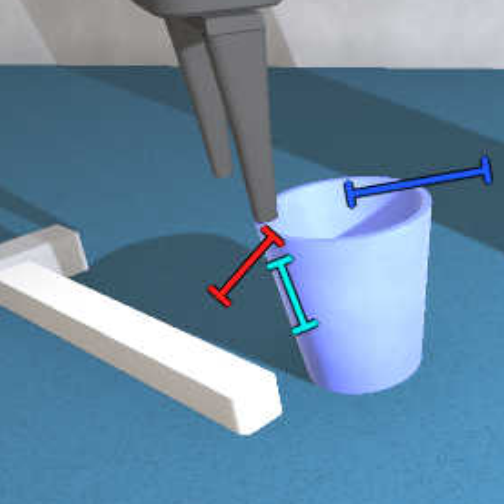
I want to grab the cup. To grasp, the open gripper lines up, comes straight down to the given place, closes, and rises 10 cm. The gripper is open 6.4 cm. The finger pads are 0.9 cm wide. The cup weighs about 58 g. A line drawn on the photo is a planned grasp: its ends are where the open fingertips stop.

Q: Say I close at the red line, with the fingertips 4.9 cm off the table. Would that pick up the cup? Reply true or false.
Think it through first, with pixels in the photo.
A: Open fingertips: (219, 296) and (272, 236)
Way in: clear.
Between the pads: nothing. They close 0.9 cm to the side of it.
Answer: false
